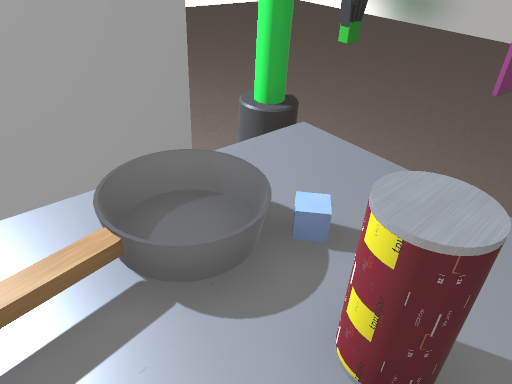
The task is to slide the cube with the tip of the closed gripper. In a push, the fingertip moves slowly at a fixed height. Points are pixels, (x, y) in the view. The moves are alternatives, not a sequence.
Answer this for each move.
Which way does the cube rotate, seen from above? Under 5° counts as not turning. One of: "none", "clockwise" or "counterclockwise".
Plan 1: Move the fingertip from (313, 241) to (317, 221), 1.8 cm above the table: counterclockwise
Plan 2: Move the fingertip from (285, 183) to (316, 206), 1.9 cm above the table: clockwise
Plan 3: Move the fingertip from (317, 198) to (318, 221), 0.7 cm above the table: clockwise
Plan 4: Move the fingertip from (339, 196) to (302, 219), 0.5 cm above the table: counterclockwise
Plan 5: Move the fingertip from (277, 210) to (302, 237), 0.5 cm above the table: counterclockwise
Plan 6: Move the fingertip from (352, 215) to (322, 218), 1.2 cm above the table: none
